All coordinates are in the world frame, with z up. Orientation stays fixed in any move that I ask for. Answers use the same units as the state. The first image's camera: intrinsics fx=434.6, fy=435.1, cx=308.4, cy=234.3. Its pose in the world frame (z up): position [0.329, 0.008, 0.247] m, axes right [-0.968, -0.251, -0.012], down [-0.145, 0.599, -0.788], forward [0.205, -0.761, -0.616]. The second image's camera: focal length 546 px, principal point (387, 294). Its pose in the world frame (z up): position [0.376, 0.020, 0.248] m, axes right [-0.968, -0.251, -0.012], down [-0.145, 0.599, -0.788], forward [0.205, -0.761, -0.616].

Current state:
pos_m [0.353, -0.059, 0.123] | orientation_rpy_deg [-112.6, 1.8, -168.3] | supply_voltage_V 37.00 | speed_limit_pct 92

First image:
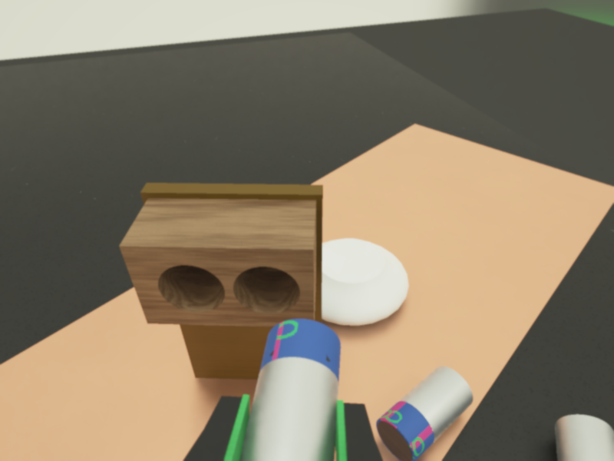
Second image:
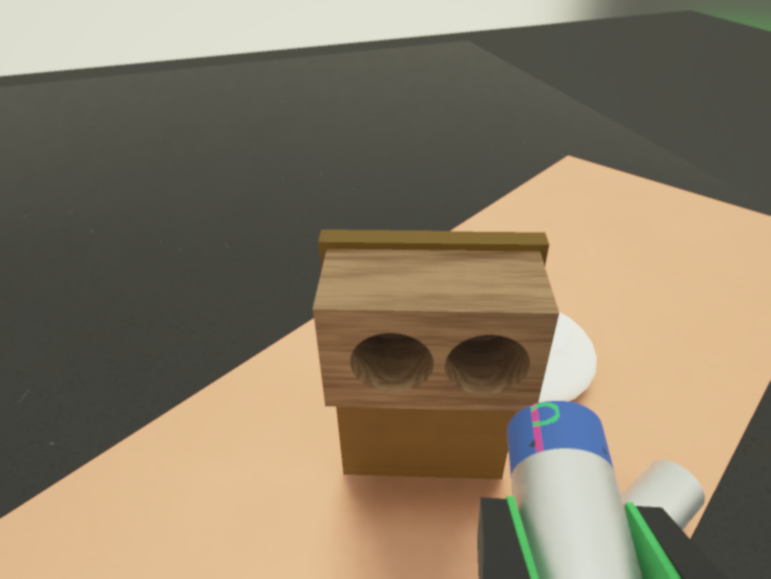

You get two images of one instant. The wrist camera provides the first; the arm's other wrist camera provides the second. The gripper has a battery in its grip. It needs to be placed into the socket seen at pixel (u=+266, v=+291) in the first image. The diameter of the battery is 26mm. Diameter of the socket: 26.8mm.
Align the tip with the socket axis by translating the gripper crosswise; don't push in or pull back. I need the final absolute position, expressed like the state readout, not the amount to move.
[0.369, -0.056, 0.123]
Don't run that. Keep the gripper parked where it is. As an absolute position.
[0.353, -0.059, 0.123]
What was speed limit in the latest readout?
92%
